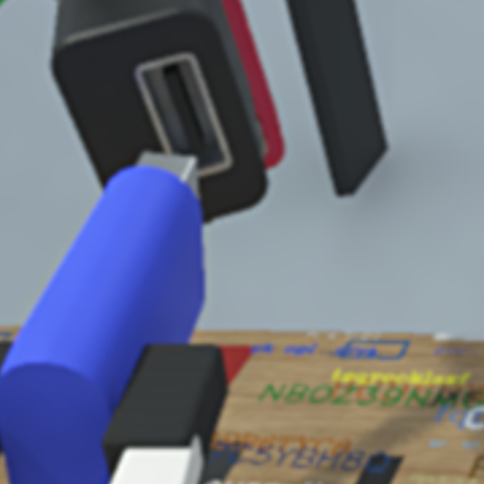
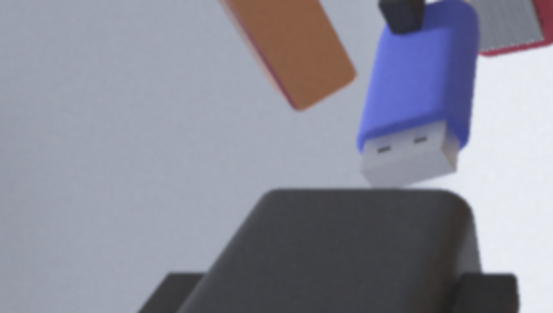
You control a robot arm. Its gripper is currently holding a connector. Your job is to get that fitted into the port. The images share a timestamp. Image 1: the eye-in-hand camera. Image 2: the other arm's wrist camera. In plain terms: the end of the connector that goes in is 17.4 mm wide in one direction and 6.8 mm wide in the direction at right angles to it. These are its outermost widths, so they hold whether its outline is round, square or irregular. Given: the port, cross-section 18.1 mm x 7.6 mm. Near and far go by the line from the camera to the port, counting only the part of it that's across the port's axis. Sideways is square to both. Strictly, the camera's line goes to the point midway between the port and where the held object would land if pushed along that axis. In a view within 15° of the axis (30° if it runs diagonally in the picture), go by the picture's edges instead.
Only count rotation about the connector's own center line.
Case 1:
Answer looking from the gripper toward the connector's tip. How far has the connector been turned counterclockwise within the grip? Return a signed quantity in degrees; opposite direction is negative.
-5.4

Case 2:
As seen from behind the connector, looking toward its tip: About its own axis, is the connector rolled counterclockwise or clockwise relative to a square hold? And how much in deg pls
Clockwise, 5.4°

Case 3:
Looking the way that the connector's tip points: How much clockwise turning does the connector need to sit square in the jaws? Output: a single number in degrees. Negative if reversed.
-5.4

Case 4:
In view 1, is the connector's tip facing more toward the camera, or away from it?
Away

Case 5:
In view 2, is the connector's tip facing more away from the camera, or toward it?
Toward
